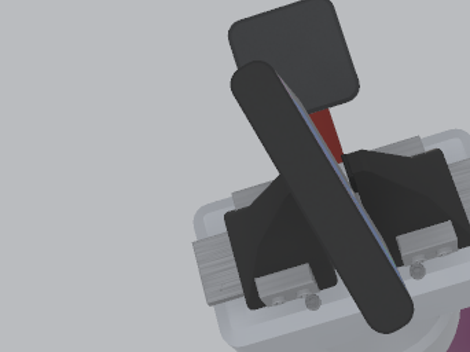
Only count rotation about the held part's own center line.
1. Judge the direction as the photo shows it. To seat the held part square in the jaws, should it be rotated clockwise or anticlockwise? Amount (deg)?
13.2° clockwise
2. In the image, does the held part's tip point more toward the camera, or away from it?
toward
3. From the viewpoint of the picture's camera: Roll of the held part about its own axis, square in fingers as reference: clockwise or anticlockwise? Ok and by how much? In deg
13.2° anticlockwise
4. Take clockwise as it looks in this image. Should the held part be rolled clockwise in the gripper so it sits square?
yes
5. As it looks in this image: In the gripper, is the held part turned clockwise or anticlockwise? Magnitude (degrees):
13.2° anticlockwise
